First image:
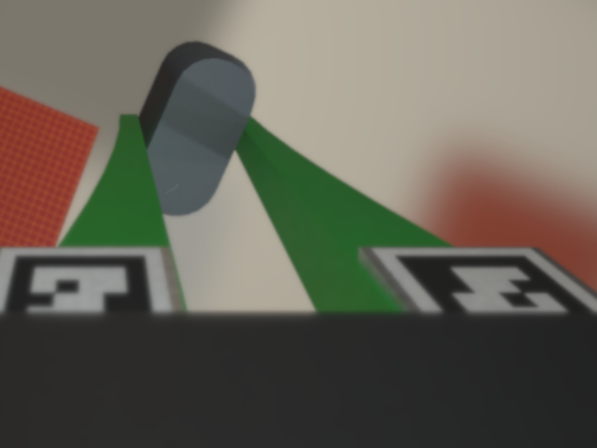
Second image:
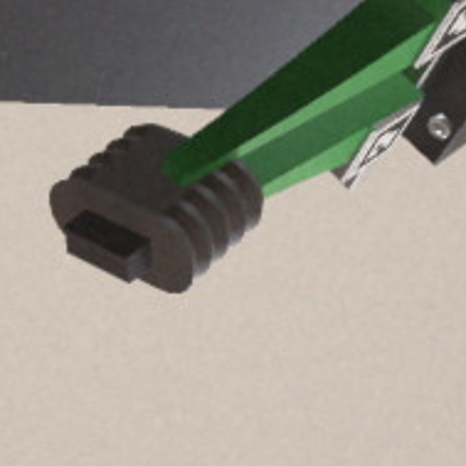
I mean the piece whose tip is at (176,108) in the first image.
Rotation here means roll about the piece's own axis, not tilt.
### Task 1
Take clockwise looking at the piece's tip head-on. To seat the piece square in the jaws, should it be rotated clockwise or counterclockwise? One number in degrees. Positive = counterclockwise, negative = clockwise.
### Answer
-23
